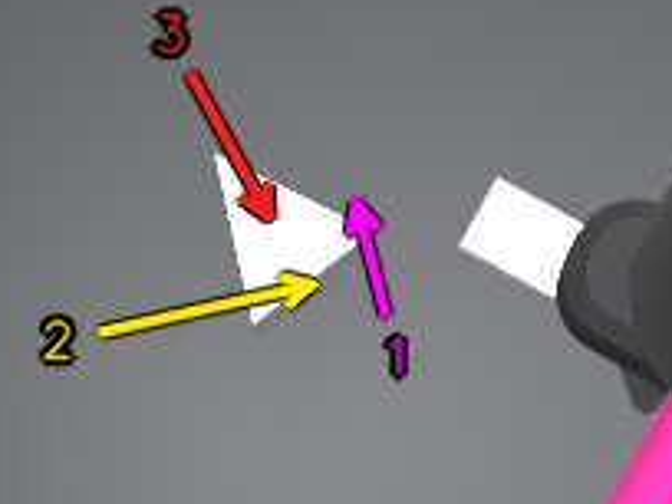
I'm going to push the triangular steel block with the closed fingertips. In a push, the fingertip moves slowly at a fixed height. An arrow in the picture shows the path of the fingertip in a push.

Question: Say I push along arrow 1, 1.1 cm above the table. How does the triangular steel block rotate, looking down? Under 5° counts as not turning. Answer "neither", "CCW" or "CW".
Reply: CCW
